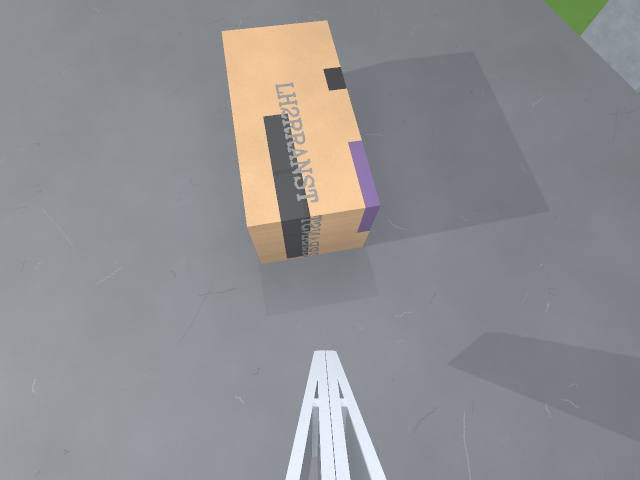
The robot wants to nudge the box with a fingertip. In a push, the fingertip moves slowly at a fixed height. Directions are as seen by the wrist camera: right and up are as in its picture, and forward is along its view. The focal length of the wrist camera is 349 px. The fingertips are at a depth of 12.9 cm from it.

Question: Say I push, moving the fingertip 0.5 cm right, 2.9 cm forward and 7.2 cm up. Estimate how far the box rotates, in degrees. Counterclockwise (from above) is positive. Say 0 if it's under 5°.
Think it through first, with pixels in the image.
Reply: The push goes from (324, 366) to (335, 184).
In the image, it goes mostly up.
The center of mass is at (294, 142). Projected to the push's height, it's at (293, 127).
The push's line passes right of the center of mass.
Pushing up, right of the center of mass, turns it counterclockwise.
Answer: 8

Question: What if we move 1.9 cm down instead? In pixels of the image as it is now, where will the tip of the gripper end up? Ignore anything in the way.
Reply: (324, 418)

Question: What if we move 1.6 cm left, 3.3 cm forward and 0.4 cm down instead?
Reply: (289, 348)

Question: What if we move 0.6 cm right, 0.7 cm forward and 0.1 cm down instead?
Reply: (340, 364)

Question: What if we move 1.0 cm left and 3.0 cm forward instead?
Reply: (301, 343)

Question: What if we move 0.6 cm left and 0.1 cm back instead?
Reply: (309, 367)

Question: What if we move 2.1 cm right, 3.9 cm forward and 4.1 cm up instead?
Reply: (367, 252)
